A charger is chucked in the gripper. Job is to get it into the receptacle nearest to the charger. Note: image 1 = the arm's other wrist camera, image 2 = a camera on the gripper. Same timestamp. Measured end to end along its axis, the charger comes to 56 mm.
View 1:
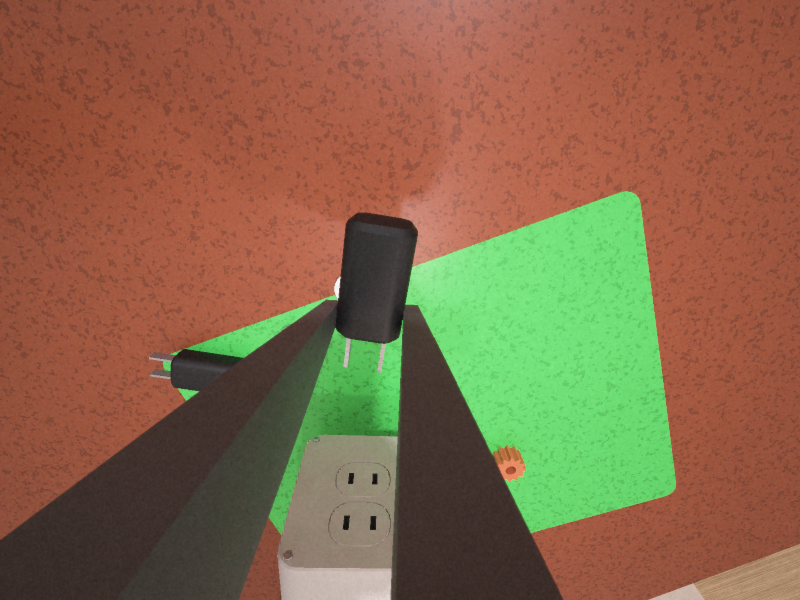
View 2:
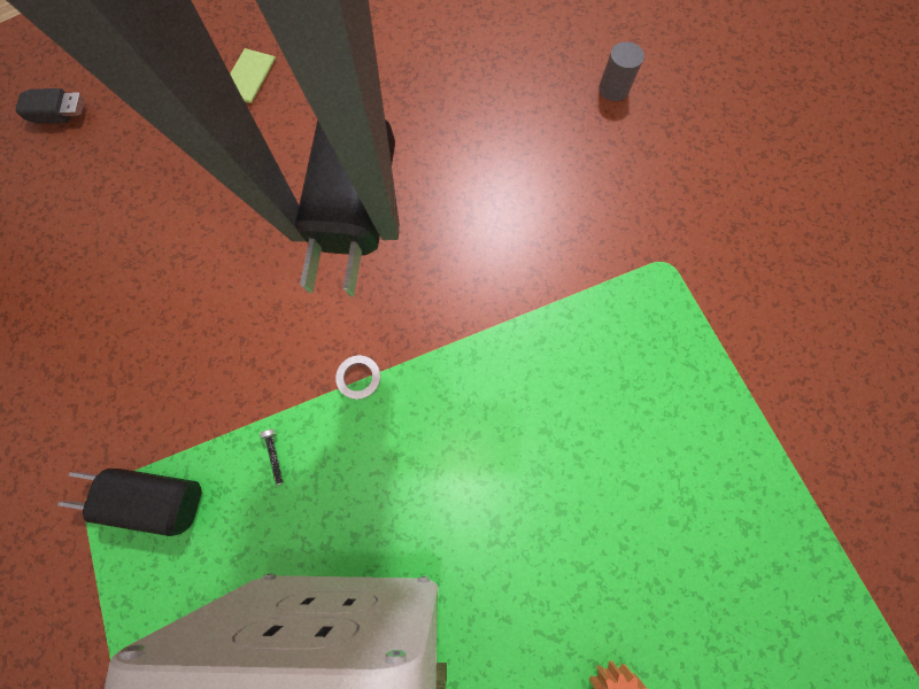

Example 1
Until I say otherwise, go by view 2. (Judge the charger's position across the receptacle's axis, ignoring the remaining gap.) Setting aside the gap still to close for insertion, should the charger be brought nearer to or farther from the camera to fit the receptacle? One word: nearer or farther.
farther

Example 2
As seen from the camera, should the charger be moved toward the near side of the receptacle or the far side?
far

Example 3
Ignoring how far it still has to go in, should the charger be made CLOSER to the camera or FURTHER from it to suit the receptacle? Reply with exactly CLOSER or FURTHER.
FURTHER

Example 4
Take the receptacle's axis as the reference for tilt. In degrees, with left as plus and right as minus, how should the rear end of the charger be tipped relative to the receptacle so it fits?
+5°

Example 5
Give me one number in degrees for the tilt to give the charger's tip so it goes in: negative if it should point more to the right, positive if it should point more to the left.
-5°

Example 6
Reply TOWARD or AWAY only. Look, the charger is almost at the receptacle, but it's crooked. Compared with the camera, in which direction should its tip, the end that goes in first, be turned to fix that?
TOWARD

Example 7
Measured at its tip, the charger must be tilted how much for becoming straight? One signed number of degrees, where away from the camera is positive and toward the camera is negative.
-4°

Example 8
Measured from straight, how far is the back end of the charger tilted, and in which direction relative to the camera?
4°, toward the camera

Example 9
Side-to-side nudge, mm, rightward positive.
1.1 mm

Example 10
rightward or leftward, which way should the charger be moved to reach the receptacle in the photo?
rightward
